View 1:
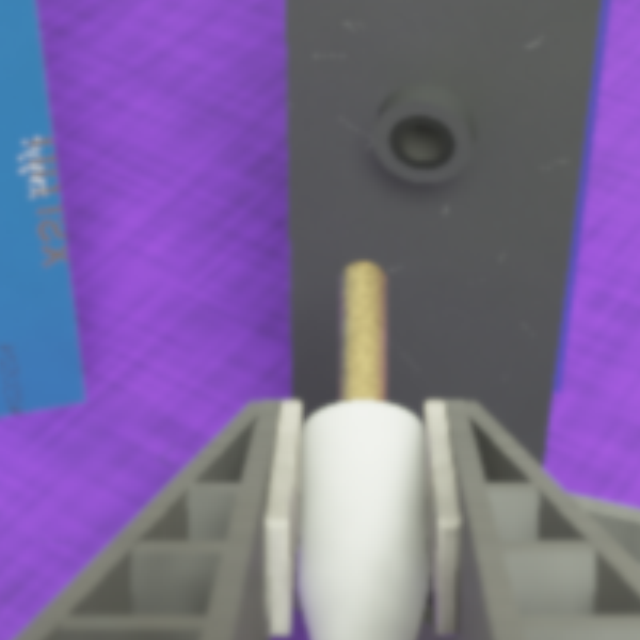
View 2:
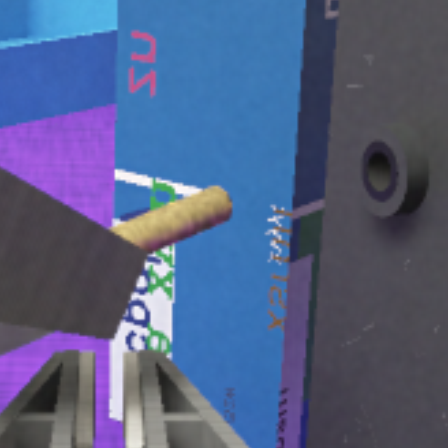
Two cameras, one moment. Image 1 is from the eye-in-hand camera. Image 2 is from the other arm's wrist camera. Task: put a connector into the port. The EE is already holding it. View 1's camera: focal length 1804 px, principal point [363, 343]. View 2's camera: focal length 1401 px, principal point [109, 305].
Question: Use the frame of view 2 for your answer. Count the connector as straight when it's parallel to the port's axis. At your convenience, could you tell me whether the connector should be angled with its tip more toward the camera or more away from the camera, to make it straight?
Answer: Toward

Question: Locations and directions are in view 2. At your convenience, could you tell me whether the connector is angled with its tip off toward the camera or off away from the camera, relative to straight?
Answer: Away

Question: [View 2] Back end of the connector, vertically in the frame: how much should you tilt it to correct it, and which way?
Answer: 13°, up

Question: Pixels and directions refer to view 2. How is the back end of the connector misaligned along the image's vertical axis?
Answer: Tilted down

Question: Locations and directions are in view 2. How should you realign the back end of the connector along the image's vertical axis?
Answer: Tilt it up

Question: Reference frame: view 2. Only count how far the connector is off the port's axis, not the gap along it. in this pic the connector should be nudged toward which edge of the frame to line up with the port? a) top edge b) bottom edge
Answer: a

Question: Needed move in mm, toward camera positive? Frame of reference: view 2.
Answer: 3.6 mm

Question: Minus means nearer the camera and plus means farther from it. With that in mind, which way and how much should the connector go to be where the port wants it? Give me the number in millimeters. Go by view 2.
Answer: -3.6 mm
